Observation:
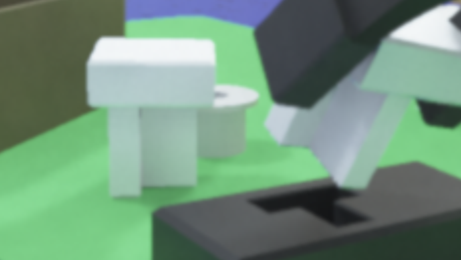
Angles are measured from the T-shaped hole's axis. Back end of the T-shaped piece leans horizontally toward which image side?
Right

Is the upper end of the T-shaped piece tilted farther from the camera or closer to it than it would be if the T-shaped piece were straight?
closer
